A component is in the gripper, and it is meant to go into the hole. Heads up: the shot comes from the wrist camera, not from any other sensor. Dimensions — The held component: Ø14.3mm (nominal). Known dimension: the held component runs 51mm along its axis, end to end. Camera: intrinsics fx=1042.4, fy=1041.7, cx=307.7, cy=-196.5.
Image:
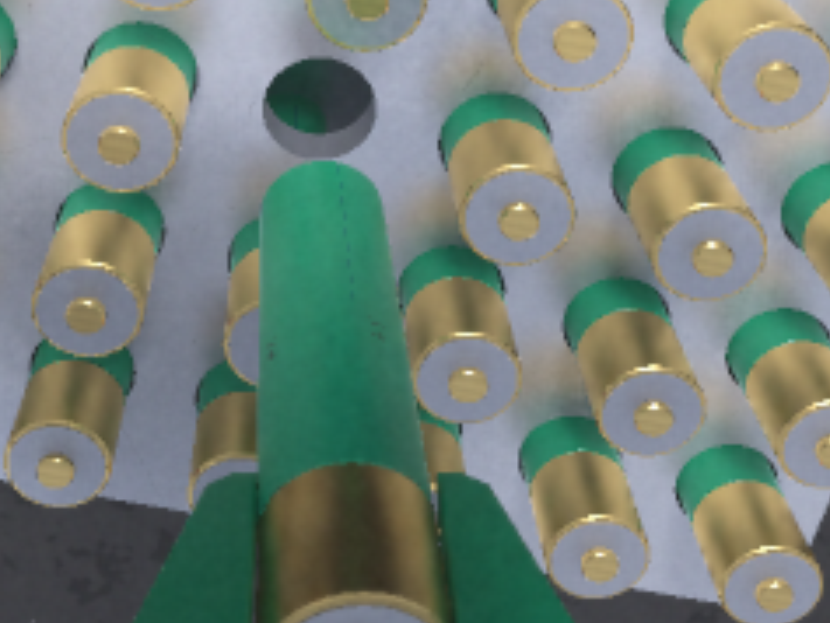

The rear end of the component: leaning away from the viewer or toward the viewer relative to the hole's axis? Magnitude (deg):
1° away
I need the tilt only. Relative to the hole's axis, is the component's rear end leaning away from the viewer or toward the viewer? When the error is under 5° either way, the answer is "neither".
neither
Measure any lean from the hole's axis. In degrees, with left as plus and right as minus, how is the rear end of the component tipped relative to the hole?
-2°
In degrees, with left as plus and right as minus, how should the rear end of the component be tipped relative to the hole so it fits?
+2°
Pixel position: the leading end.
(321, 212)
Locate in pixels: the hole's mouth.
(319, 109)
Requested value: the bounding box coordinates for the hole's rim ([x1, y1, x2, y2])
[262, 57, 376, 159]
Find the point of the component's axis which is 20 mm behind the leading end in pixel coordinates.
(332, 345)
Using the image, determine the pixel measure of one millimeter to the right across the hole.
7.4
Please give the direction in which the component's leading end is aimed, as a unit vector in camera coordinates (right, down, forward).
[-0.04, -0.27, 0.96]
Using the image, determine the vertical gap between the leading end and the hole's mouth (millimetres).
21.9
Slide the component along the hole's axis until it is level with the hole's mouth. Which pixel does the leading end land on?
(319, 110)
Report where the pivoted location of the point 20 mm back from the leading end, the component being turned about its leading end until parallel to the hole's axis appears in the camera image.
(323, 342)
